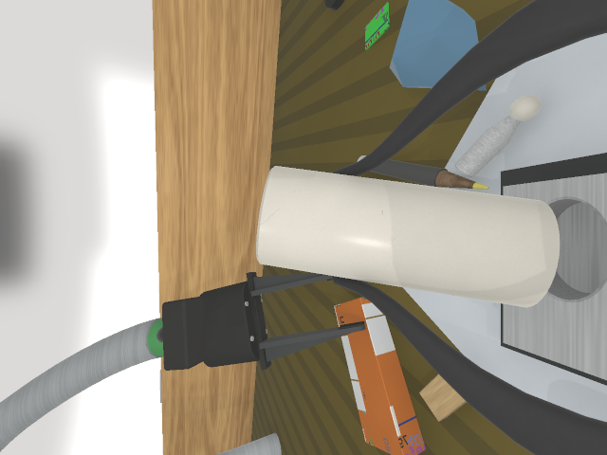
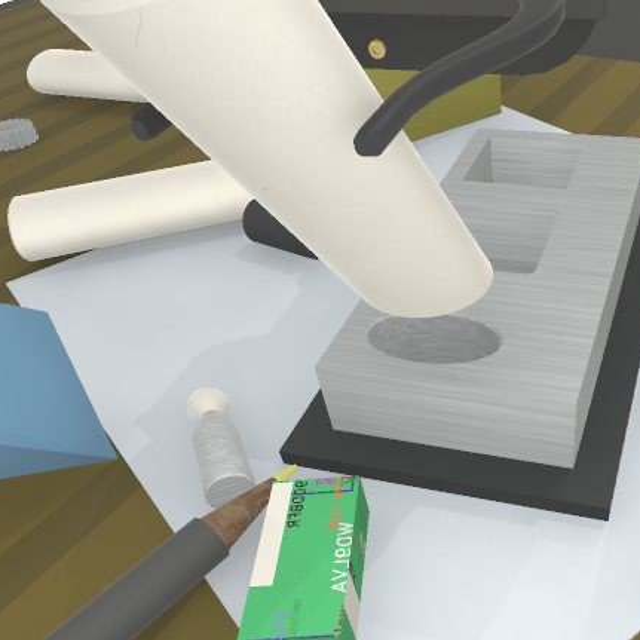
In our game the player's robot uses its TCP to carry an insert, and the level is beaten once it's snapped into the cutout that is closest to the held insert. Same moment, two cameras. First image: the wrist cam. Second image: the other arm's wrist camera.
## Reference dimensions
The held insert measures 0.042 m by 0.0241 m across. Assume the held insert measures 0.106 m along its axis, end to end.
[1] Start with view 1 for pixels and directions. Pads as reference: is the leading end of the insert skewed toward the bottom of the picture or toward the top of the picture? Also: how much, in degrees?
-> Down, 8.5°

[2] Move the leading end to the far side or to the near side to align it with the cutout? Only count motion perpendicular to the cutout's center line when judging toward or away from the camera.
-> Near side

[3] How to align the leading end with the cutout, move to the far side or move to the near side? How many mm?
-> Near side, 2.8 mm

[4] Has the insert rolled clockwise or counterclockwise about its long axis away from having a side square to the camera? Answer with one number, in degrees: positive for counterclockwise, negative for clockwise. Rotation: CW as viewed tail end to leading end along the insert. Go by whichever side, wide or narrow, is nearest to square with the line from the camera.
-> 3.4

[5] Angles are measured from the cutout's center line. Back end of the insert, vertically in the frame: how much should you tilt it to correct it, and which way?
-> 14.7°, down

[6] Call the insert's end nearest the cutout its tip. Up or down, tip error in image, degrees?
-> Down 14.7°

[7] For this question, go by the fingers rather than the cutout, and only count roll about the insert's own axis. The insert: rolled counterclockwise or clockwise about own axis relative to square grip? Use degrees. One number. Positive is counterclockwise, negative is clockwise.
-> 2.3

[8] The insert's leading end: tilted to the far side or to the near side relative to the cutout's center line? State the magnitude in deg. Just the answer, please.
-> Near side, 28.4°

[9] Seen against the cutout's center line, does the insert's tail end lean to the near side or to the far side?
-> Far side

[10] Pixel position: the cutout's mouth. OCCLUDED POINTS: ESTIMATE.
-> (564, 249)

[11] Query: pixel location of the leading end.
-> (531, 253)

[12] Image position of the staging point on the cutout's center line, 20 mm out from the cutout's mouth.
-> (542, 251)

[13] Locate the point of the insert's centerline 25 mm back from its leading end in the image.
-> (465, 243)

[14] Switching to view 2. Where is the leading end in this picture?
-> (425, 280)

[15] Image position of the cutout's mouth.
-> (432, 335)

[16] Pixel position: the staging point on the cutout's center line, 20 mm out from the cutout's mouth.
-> (425, 279)

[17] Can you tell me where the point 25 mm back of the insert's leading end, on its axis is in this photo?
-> (384, 233)

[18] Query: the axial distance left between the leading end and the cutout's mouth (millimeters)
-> 21.4 mm

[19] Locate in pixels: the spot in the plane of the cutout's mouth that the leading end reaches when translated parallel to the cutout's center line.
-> (433, 340)

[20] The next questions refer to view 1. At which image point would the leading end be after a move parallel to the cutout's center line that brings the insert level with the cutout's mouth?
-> (555, 251)

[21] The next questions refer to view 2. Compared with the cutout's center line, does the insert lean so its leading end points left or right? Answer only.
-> Right

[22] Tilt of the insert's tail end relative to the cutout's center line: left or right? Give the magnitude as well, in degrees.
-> Left, 19.7°
